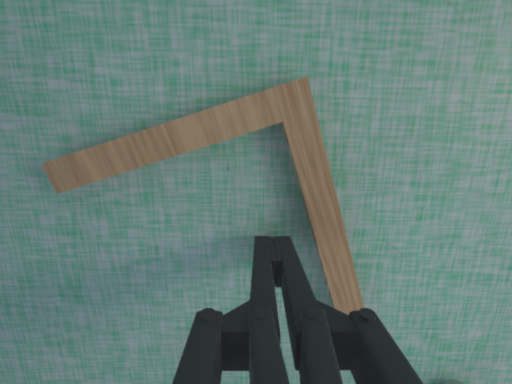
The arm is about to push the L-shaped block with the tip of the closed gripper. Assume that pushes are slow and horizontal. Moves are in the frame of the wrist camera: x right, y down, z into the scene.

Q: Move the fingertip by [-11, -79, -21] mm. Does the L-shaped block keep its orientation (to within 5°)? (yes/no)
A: yes
